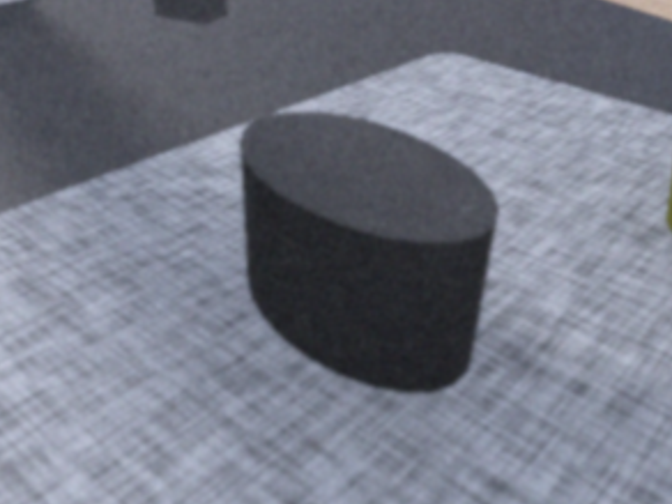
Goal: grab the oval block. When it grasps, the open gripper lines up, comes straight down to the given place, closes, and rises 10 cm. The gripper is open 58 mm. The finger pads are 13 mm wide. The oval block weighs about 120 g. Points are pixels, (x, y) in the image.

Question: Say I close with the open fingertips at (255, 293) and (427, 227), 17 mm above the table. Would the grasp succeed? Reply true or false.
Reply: true
